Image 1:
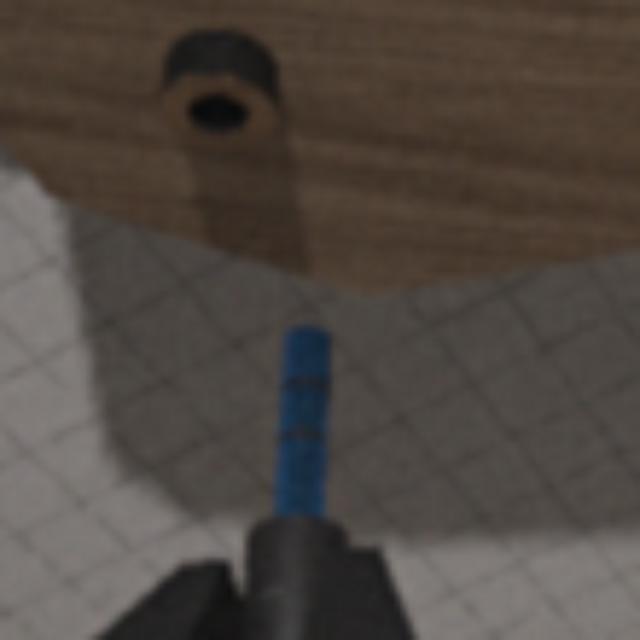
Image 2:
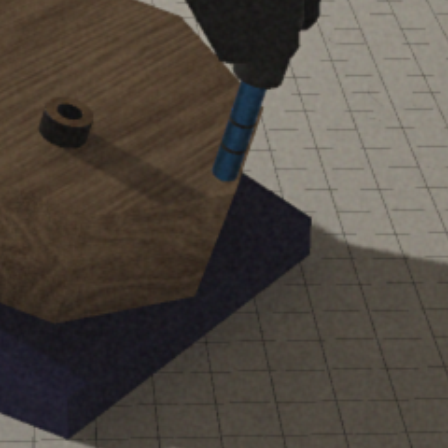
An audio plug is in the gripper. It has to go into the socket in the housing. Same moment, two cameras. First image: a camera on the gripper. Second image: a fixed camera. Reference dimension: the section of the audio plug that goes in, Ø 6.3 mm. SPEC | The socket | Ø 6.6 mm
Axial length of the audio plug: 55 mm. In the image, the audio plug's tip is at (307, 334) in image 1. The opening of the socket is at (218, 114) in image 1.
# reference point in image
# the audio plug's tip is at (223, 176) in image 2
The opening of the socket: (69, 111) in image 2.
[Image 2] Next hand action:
Swing the audio plug's back end 2.1° right, pivoting on its tip. Move the audio plug 40 mm left and 6 mm away from the camera. Then guide it straight in.
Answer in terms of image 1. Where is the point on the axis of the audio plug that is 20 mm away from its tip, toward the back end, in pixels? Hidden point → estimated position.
(301, 467)
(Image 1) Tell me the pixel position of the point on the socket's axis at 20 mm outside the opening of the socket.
(205, 264)
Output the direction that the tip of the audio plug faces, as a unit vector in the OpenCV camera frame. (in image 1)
[-0.06, -0.83, 0.55]
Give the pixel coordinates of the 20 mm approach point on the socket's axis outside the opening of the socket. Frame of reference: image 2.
(91, 45)
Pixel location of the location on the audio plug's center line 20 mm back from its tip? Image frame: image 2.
(246, 109)
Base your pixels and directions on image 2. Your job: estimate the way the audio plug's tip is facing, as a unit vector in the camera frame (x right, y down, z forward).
[-0.23, 0.82, 0.53]
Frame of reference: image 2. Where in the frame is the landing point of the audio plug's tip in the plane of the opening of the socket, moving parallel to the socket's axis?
(222, 180)
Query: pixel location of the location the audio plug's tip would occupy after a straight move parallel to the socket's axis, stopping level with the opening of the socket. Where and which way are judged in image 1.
(308, 327)
